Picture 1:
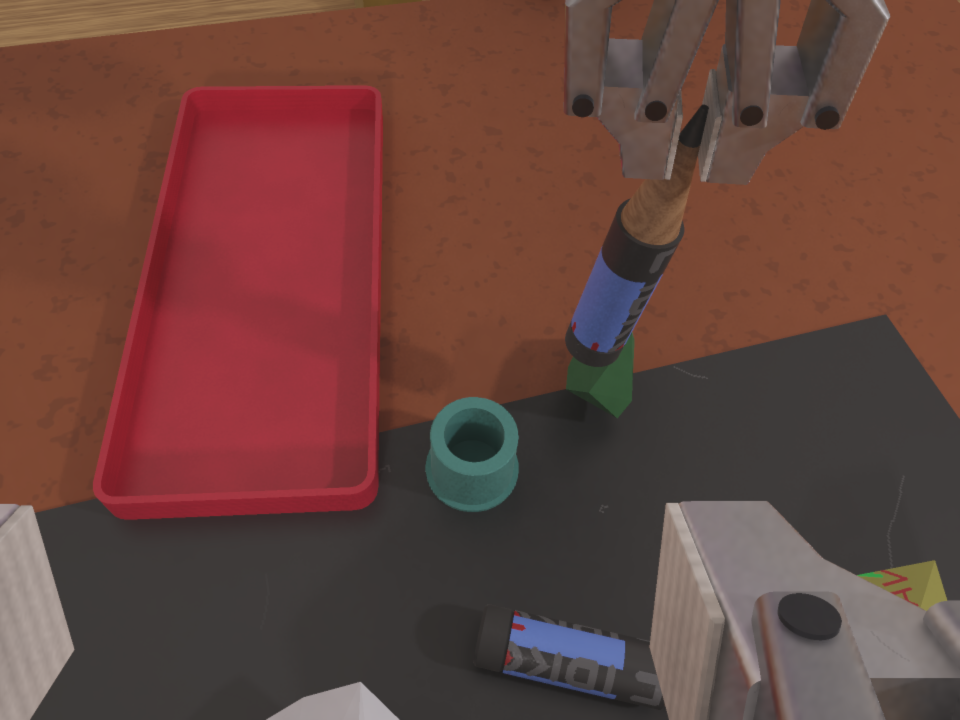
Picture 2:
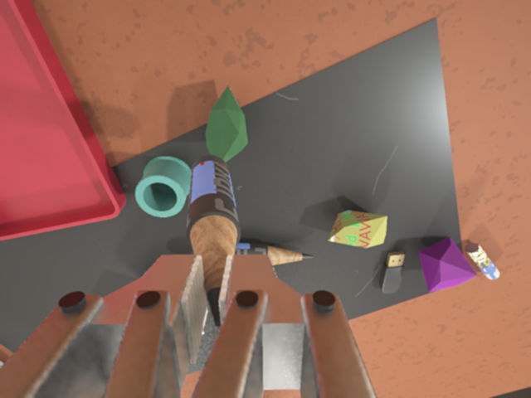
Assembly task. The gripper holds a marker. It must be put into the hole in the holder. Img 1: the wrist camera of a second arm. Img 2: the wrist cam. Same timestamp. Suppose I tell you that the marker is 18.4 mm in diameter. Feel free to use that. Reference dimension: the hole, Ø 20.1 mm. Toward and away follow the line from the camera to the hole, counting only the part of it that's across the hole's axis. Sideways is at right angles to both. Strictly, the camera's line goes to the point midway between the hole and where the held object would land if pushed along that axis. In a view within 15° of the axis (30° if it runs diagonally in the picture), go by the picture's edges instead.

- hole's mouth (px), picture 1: [474, 434]
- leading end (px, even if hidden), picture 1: [592, 344]
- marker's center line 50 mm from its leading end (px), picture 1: [642, 239]
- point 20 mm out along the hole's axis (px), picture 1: [476, 404]
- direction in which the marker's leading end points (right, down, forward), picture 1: [-0.15, 0.55, 0.82]
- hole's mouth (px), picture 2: [160, 197]
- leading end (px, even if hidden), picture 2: [210, 171]
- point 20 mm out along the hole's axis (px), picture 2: [151, 215]
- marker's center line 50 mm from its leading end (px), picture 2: [213, 224]
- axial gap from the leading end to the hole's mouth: 22.3 mm
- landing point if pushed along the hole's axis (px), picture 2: [213, 155]
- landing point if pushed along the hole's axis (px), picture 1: [581, 380]
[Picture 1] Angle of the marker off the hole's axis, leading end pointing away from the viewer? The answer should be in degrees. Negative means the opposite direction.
-1.9
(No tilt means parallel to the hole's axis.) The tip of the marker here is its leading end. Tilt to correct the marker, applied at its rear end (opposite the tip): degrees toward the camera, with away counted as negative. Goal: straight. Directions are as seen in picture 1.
1.9°
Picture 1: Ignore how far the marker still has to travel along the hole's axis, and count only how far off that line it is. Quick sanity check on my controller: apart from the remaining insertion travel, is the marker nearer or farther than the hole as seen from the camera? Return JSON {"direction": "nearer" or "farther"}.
{"direction": "farther"}
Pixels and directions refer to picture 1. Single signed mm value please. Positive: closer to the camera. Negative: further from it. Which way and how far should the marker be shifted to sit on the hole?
28.3
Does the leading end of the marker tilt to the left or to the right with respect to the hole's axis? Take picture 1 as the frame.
left
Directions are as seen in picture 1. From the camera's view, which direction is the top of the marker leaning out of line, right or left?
Right
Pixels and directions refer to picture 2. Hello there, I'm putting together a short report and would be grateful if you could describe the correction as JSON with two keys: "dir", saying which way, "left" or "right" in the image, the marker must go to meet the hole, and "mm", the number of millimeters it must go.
{"dir": "left", "mm": 20.2}
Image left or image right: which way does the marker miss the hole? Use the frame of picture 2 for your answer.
Image right
